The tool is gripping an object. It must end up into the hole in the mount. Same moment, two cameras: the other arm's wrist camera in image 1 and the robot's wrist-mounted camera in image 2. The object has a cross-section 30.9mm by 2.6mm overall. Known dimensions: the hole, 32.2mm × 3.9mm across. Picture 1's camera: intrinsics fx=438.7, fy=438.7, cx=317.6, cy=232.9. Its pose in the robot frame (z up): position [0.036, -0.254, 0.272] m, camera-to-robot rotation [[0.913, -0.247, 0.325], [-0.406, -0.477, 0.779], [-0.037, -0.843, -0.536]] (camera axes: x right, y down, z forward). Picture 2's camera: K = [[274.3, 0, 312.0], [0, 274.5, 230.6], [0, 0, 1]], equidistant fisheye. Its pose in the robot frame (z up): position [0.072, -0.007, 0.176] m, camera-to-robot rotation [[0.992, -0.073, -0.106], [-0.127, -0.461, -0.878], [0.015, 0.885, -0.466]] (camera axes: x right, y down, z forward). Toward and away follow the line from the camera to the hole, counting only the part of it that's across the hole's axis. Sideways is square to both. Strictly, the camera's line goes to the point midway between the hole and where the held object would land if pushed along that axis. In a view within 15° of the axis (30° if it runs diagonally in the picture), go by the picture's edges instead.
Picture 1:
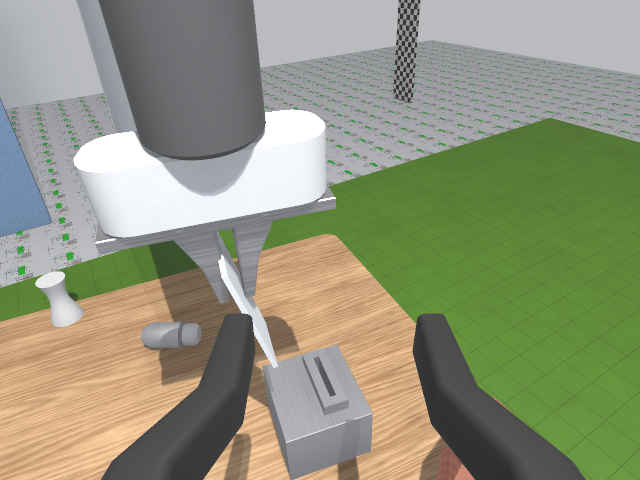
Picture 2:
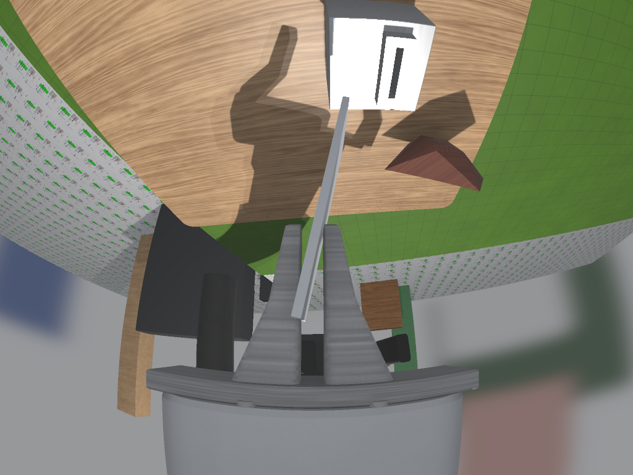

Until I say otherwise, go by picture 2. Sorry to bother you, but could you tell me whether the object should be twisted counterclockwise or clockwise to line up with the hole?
Counterclockwise

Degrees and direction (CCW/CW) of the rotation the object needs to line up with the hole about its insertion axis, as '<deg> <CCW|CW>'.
2.6 CCW

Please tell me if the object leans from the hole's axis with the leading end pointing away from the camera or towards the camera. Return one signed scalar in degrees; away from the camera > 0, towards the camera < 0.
-2.0

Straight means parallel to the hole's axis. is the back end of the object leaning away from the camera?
yes

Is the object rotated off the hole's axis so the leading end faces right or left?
Right

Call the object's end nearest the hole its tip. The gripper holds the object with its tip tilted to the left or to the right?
The tip is tilted to the right.

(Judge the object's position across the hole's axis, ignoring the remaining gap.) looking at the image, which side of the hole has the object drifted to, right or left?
left

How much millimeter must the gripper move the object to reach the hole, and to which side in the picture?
30.2 mm to the right
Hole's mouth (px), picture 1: [324, 375]
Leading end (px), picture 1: [269, 344]
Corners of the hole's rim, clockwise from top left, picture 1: [313, 357], [318, 356], [336, 394], [330, 396]
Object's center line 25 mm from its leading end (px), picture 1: [255, 319]
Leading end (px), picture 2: [343, 124]
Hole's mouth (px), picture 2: [395, 74]
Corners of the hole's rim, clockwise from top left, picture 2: [396, 47], [404, 48], [394, 98], [388, 98]
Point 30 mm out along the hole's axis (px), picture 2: [410, 107]
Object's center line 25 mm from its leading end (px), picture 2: [332, 173]
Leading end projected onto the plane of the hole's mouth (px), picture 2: [335, 74]
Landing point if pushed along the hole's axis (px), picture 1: [276, 392]
